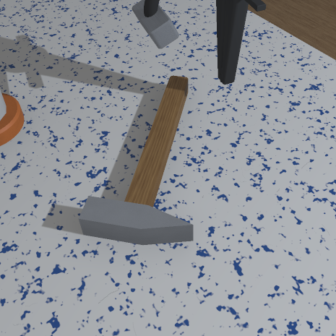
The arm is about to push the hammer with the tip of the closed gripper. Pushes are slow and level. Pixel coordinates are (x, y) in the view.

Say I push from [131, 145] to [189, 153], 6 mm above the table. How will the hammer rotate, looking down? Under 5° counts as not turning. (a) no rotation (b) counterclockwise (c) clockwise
c
